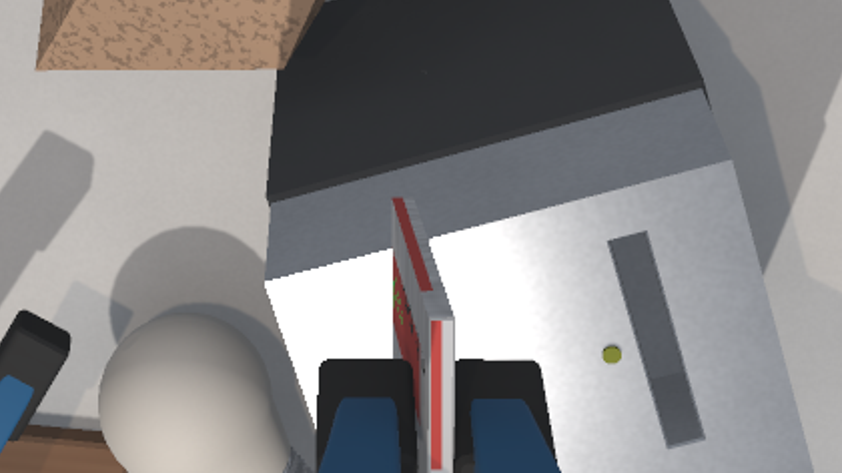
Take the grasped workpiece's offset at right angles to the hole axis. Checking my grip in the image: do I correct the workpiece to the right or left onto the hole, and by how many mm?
Right, 24.8 mm

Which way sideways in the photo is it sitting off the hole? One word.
left

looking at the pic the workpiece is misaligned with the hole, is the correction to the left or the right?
to the right

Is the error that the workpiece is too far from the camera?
No

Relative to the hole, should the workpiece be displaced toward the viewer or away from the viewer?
Away from the viewer

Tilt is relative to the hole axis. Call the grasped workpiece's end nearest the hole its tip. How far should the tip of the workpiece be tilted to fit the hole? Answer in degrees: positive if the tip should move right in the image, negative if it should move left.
+6°

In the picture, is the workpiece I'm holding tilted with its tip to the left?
Yes

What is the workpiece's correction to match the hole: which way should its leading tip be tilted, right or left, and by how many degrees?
Right, 6 degrees

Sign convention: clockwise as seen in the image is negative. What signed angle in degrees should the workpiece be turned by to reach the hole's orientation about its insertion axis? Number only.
17

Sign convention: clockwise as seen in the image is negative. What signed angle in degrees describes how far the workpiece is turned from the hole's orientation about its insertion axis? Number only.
-17

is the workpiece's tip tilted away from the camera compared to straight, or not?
yes

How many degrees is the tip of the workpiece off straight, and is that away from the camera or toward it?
9°, away from the camera

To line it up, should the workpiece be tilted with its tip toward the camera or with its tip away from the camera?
Tilt it 9° with its tip toward the camera.
